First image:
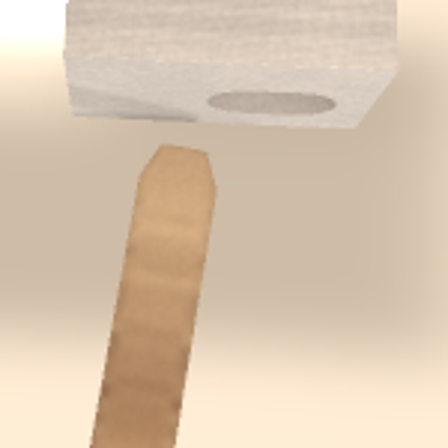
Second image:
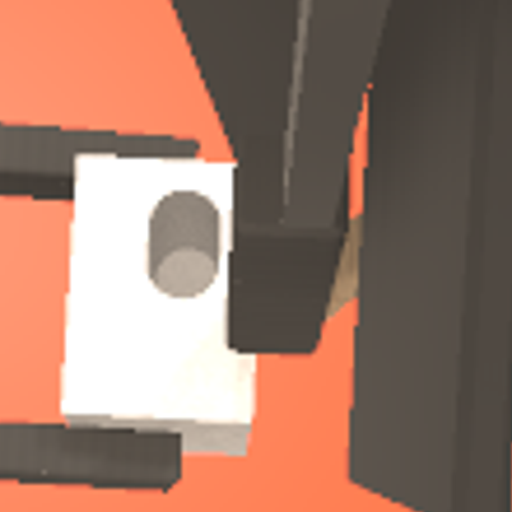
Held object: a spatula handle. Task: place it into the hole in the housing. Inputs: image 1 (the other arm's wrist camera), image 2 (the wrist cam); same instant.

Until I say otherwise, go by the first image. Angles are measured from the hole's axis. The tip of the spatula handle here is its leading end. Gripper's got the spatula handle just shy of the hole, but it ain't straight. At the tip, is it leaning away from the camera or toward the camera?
Toward
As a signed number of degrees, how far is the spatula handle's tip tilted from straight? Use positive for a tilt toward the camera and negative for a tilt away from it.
+2°
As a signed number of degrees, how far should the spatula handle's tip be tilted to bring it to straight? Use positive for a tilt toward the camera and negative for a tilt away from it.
-2°
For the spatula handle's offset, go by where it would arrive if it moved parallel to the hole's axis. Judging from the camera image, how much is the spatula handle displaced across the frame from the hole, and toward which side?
9.8 mm toward the left
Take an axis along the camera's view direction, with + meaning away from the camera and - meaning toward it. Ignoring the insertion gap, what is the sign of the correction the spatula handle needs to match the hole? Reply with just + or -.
-
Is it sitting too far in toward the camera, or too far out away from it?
Too far out away from it
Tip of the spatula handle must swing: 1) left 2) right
1
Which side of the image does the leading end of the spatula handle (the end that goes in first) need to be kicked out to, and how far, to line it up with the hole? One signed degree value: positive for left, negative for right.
8°
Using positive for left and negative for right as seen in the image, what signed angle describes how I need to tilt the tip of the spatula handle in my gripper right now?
8°
